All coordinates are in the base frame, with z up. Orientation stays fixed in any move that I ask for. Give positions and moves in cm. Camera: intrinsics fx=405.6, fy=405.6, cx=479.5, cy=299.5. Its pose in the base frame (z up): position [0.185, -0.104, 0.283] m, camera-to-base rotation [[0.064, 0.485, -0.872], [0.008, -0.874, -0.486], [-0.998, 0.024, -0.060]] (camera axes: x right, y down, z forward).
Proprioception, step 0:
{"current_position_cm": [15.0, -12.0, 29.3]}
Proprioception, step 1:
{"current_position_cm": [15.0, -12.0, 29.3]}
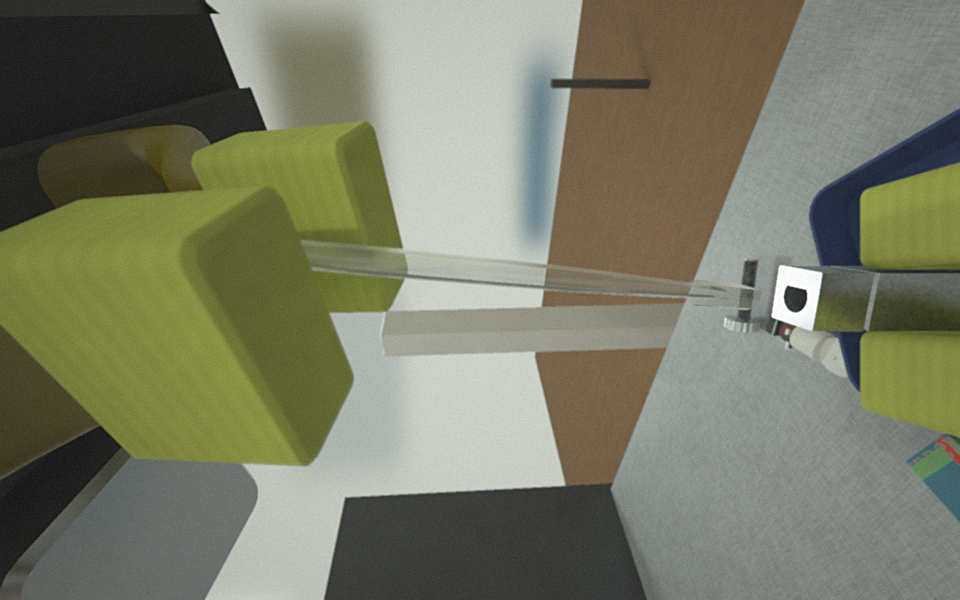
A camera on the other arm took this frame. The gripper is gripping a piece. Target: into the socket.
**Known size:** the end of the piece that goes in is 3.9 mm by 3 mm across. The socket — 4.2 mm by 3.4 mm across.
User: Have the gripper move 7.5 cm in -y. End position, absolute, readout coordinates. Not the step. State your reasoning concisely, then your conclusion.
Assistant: Now at [15.0, -12.0, 29.3]
Move by [0.0, -7.5, 0.0]
x: 15.0 + 0.0 = 15.0
y: -12.0 - 7.5 = -19.5
z: 29.3 + 0.0 = 29.3
Answer: [15.0, -19.5, 29.3]
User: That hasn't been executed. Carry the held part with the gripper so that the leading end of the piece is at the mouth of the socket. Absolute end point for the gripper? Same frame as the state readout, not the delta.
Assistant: [15.2, -11.9, 28.8]
